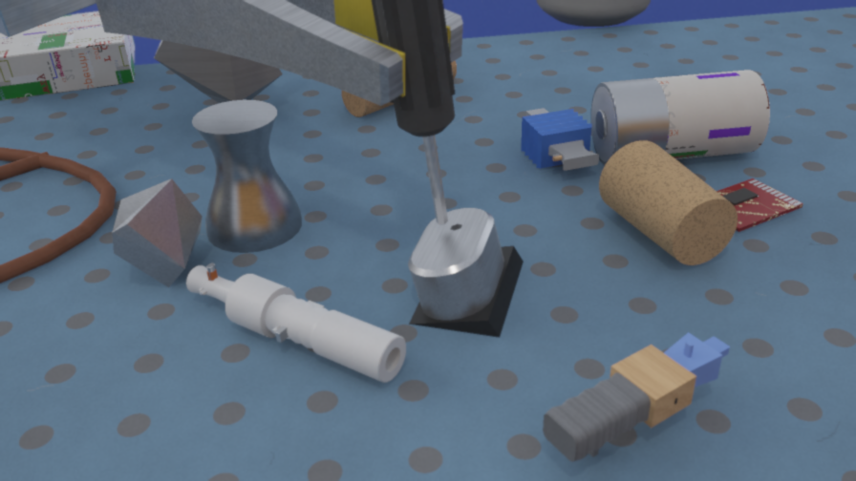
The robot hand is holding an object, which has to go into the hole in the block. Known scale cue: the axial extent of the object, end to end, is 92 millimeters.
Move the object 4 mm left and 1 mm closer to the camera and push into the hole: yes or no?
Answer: No. That move goes the wrong way. Tilt the object's tail end 6 degrees left and 6 degrees farther from the camera, pivoting on its leading end. Turn it 24 degrees counterclockwise, as seen from its tail end. Shift the object 4 mm right and 1 mm closer to the camera. Then push it straight in.
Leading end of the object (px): (442, 222)
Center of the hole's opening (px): (456, 227)
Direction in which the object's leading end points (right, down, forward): [0.14, 0.82, 0.56]
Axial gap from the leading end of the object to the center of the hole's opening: 3 mm
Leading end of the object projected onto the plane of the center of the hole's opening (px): (444, 229)
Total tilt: 8 degrees
